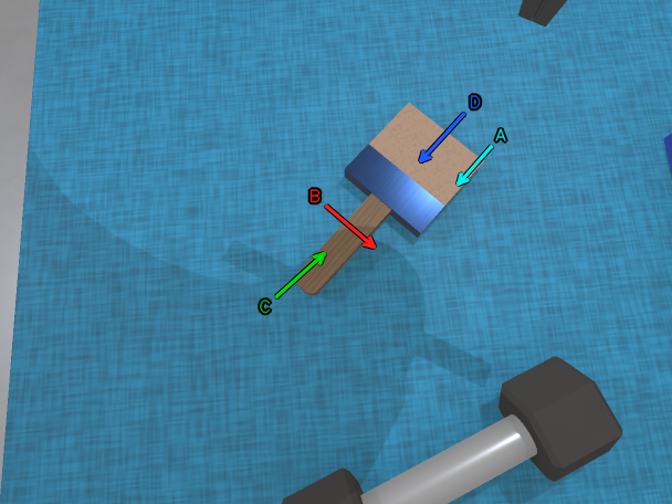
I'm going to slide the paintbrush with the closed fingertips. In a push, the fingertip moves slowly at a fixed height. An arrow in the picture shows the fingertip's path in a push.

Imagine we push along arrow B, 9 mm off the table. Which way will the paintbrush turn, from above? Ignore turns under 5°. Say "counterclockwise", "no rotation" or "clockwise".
counterclockwise
